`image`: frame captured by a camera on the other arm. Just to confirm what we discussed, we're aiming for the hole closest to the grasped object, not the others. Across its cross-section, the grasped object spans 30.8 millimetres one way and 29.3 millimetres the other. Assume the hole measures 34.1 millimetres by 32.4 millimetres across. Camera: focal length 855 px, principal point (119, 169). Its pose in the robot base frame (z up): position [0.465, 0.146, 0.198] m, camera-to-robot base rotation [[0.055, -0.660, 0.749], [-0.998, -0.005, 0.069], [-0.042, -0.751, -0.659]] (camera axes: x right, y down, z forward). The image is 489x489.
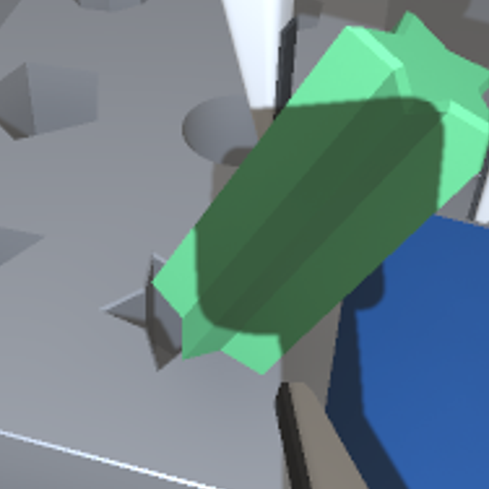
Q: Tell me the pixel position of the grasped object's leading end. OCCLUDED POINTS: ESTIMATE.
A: (213, 317)

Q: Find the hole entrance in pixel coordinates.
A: (179, 306)

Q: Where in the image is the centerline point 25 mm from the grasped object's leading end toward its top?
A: (270, 254)

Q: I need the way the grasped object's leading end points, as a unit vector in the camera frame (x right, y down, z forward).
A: [-0.38, 0.63, 0.67]

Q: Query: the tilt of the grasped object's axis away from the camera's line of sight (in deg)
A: 43

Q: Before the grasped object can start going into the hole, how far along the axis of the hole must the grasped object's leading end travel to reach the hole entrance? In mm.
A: 8.1 mm

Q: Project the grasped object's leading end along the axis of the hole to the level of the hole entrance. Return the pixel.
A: (212, 339)

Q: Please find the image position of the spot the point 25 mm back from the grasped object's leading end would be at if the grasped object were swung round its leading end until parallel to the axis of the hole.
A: (217, 239)

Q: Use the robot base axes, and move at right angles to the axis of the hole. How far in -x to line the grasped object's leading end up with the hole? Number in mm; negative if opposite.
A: -9.6

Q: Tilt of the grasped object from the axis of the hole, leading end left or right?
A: left

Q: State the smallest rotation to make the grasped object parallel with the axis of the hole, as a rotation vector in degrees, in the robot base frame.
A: [-25, 4, 0]

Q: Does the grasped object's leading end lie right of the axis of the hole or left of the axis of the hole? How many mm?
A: 7.9 mm right

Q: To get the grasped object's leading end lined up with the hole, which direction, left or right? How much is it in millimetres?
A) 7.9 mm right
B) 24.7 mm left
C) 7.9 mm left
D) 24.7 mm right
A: C

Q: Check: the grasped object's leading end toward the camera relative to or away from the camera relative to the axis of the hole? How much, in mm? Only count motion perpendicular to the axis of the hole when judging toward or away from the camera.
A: 9.3 mm toward

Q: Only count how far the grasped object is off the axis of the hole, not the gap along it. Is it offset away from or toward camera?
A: Toward

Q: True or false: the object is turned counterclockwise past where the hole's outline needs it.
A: False

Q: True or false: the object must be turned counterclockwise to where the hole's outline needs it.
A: True

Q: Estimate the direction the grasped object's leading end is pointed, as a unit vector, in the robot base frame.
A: [0.07, 0.43, -0.90]

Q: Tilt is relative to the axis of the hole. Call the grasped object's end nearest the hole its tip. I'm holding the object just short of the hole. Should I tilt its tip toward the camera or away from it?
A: Toward the camera.
